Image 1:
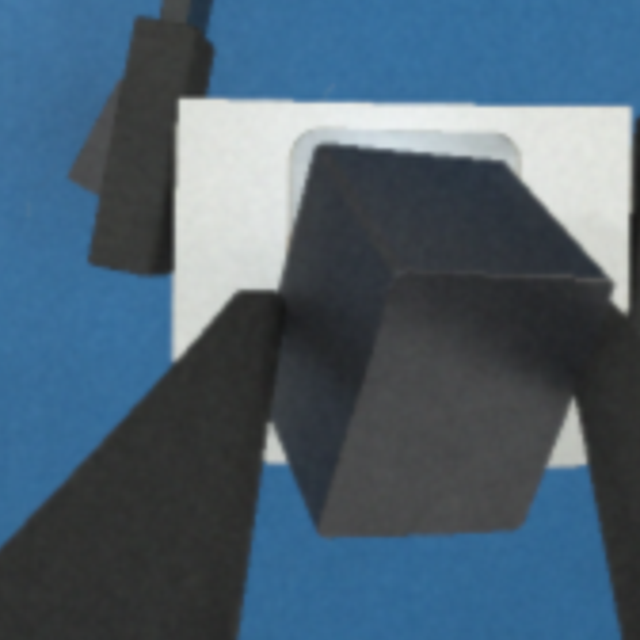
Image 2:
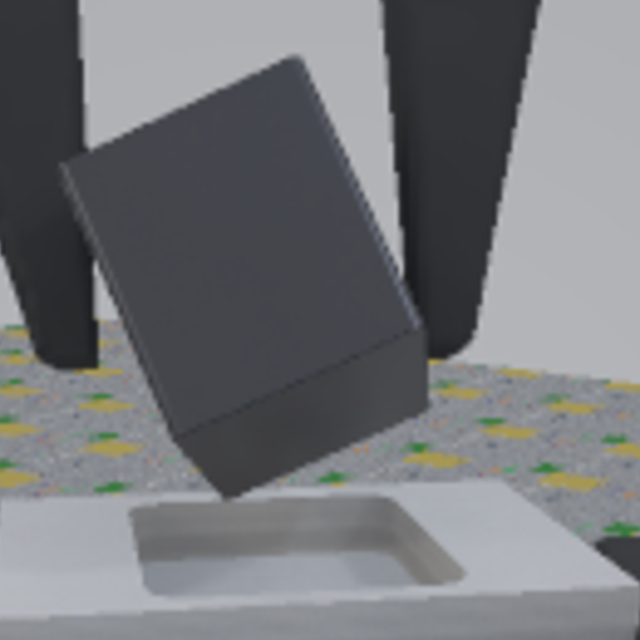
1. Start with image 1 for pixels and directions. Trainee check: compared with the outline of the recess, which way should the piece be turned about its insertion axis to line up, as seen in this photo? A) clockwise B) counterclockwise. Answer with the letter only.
B
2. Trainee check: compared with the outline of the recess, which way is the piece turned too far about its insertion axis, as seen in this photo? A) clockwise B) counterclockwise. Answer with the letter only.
A
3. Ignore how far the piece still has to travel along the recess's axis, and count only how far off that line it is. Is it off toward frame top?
Yes
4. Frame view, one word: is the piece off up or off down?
up
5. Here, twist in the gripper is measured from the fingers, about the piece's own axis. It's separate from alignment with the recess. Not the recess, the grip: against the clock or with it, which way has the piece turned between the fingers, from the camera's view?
with
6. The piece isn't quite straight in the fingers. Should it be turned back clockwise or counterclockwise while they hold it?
It should be turned back counterclockwise, 14 degrees.
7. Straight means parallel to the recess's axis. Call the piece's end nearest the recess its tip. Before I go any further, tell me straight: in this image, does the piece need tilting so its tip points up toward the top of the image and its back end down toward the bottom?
No
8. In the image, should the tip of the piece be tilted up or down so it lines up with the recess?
down
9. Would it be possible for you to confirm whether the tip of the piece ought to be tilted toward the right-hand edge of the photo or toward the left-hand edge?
It ought to be tilted toward the right-hand edge.
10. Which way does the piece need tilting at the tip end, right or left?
Right
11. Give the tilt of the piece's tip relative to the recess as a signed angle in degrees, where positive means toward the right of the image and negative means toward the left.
-19°
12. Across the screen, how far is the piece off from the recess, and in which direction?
3 mm to the left
